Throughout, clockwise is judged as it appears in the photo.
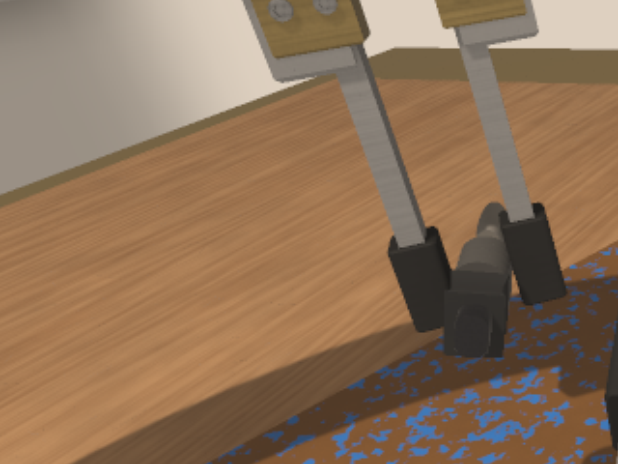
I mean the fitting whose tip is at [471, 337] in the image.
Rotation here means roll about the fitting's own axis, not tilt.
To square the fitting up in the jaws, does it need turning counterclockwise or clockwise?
counterclockwise
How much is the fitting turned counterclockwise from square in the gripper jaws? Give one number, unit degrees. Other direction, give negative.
-17
